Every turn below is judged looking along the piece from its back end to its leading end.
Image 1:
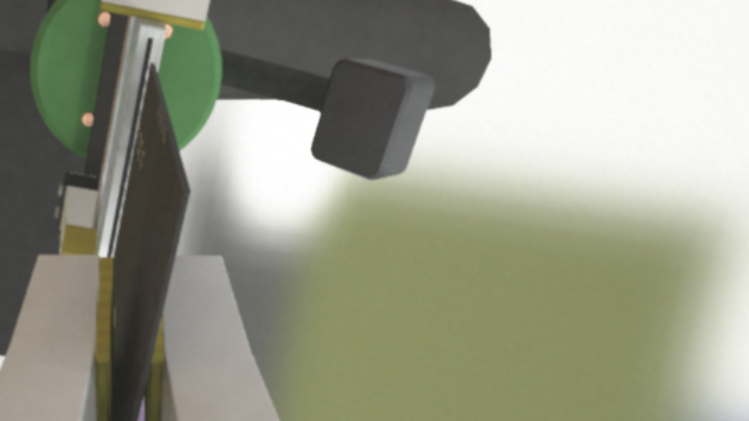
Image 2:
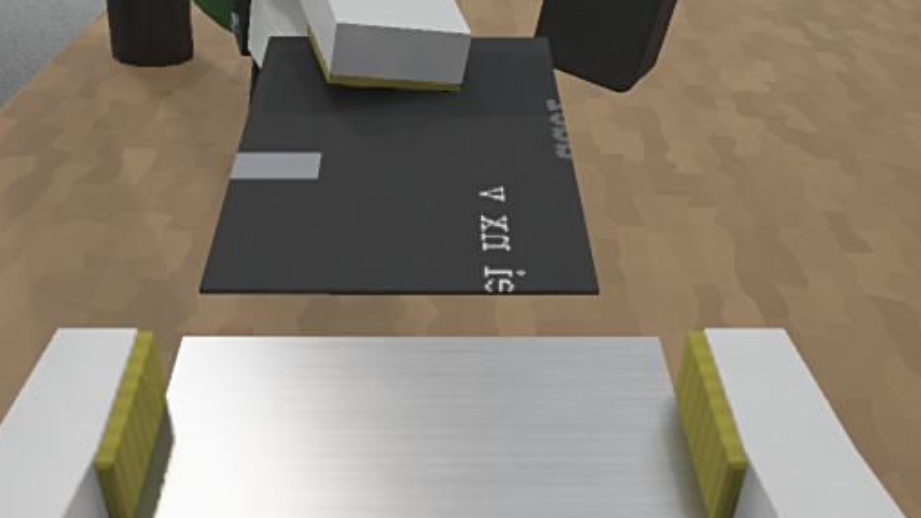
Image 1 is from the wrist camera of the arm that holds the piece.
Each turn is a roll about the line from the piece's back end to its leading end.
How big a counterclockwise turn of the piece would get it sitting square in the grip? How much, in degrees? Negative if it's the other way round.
10
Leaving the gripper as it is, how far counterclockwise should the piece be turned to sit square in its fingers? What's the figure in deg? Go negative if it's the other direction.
10
